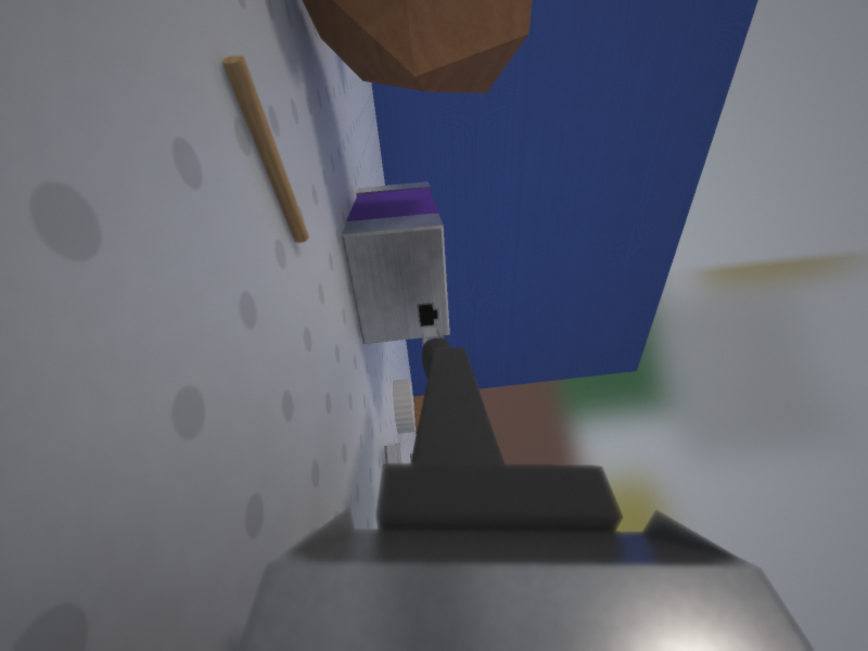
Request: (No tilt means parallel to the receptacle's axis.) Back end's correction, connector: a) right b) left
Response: b
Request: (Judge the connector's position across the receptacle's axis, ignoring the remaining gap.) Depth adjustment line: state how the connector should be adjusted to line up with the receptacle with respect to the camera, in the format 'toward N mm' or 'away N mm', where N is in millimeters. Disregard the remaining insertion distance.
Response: toward 2.0 mm
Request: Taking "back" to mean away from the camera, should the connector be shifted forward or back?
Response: forward
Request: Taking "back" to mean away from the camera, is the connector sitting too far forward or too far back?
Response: too far back
